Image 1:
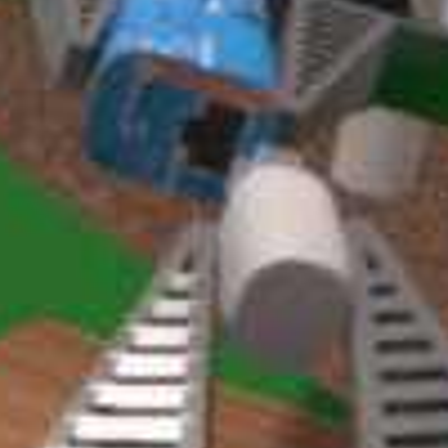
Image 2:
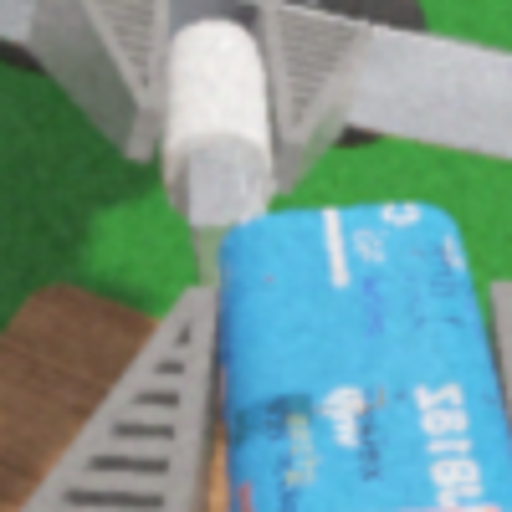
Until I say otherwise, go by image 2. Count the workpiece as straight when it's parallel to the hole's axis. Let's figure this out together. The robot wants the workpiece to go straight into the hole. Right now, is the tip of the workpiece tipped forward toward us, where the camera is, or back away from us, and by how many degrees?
Back away from us, 2 degrees.

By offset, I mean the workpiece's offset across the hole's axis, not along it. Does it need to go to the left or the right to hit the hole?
right

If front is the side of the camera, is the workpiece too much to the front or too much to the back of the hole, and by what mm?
Too much to the back, 1.8 mm.

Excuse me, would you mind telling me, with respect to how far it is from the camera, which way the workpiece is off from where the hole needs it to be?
Too far from the camera
